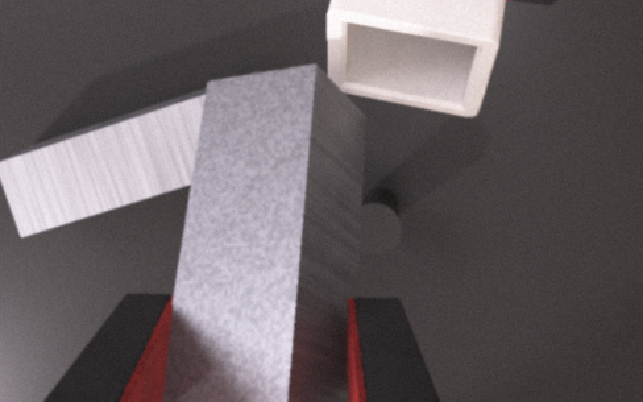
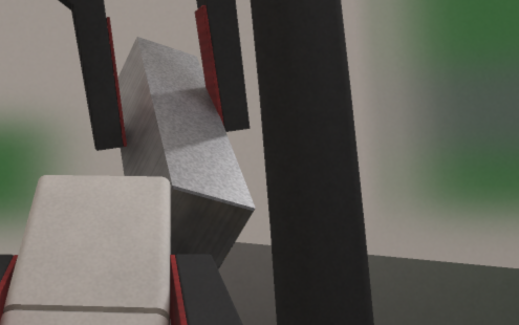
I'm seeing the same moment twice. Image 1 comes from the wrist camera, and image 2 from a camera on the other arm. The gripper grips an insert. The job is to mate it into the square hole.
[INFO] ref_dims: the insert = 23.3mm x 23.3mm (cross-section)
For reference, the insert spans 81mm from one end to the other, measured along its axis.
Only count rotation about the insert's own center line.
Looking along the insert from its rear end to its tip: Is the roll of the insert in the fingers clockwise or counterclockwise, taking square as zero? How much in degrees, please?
counterclockwise, 26 degrees

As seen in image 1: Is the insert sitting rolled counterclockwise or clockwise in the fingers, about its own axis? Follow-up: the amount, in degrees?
counterclockwise, 26 degrees

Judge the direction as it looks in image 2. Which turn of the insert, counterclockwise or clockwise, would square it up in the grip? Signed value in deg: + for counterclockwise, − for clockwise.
26

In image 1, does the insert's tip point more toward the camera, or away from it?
away

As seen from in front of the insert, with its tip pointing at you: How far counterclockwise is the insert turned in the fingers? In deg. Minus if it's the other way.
-26
